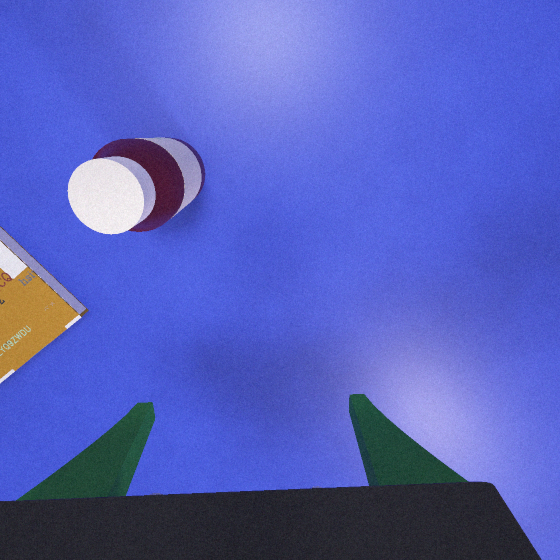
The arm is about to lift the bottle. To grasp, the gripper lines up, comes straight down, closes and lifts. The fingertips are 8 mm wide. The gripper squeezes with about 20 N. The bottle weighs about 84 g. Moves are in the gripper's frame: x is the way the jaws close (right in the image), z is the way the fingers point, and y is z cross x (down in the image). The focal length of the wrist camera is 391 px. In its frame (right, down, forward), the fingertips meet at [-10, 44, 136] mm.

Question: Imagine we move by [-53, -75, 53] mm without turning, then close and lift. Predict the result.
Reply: It's held firmly, and lifts cleanly.

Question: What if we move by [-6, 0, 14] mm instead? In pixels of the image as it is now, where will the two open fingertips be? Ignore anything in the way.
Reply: [148, 386] and [326, 379]

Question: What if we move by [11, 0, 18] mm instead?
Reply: [194, 378] and [367, 371]

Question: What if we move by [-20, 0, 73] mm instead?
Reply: [154, 319] and [284, 314]

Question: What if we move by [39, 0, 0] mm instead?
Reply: [265, 405] and [458, 397]
